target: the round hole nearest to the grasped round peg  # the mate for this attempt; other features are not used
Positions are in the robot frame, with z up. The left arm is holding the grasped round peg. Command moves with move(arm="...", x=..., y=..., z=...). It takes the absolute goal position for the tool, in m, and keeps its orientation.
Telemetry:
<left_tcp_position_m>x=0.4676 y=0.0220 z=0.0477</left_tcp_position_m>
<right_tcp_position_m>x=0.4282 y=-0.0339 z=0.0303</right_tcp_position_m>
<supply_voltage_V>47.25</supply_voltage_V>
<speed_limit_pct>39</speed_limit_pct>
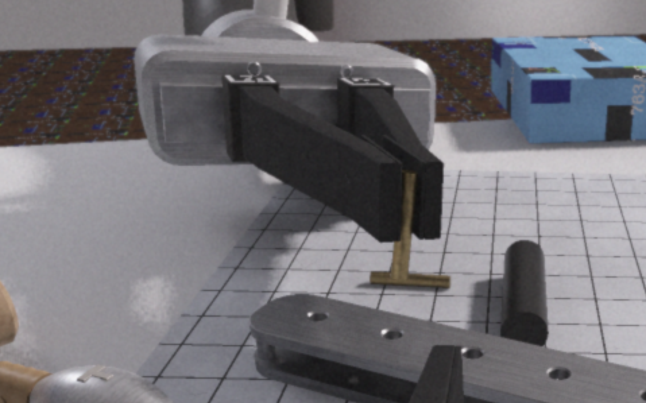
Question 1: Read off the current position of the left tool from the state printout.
x=0.4676 y=0.0220 z=0.0477
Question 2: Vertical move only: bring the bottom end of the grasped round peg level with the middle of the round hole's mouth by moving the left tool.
move(arm="left", x=0.4676, y=0.0220, z=0.0296)
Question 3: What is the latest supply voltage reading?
47.25 V
